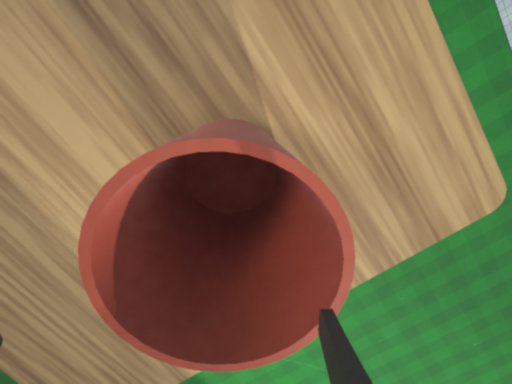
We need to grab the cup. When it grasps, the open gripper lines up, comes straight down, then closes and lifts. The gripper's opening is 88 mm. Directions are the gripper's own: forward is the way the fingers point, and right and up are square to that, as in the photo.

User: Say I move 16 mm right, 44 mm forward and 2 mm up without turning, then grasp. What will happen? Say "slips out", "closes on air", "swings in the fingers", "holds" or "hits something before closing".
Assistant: holds

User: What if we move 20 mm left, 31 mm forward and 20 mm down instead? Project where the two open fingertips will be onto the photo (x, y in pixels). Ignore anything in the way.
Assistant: [13, 311] and [246, 304]

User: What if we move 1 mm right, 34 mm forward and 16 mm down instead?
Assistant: [72, 294] and [301, 287]

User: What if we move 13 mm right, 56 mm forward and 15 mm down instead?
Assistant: [122, 260] and [320, 255]

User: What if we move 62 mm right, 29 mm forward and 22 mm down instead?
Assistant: [232, 312] and [460, 305]
